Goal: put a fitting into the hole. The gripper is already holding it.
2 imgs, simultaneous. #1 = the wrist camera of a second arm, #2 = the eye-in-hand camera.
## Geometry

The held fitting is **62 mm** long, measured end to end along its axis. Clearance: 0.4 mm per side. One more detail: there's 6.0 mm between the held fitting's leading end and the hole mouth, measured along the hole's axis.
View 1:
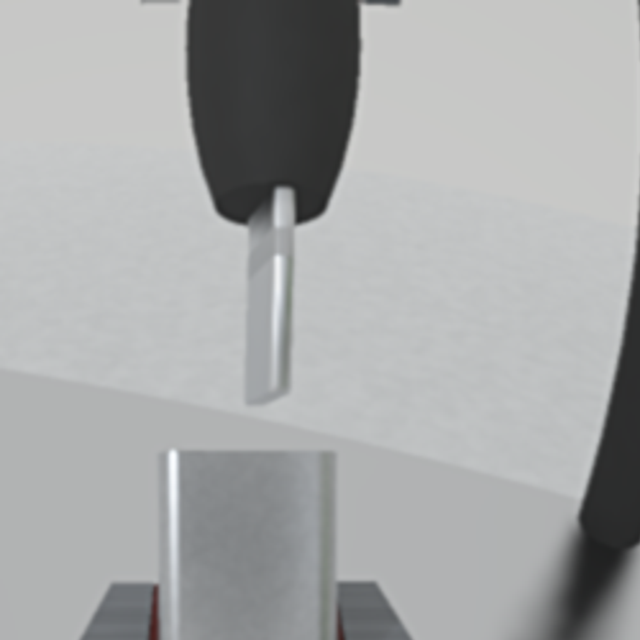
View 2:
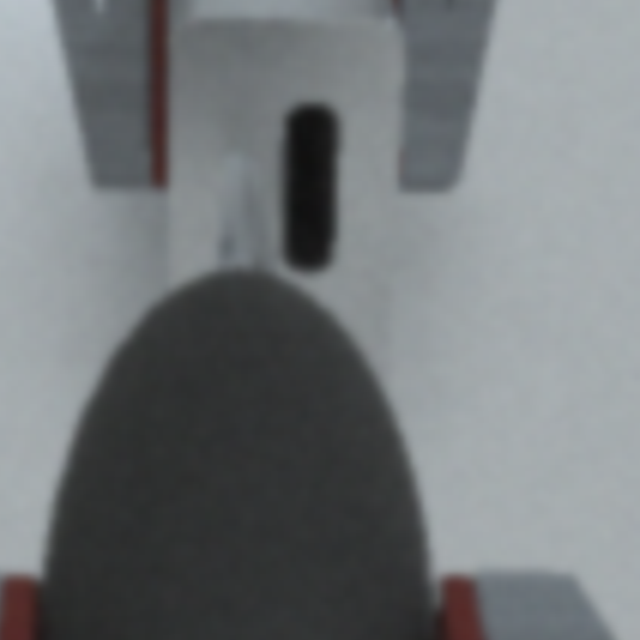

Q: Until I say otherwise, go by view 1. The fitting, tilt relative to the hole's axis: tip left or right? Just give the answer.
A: left
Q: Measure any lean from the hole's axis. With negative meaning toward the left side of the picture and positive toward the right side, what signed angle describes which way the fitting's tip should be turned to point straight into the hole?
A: +2.5°
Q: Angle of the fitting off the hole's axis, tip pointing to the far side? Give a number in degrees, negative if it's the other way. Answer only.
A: -0.2
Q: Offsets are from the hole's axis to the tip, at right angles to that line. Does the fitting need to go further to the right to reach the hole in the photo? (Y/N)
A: N
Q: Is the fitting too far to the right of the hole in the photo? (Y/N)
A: Y
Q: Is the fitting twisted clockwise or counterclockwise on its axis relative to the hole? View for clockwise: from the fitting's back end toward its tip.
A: counterclockwise
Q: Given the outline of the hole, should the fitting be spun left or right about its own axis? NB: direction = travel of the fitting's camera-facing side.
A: left
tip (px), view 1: (266, 399)
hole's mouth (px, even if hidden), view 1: (226, 460)
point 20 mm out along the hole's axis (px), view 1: (223, 262)
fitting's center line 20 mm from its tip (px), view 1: (270, 207)
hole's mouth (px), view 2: (309, 189)
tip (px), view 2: (254, 226)
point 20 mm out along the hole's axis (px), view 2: (327, 325)
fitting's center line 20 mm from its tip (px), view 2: (248, 375)
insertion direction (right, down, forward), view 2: [0.02, -0.62, 0.78]
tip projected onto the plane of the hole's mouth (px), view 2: (251, 189)
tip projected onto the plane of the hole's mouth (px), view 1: (267, 460)
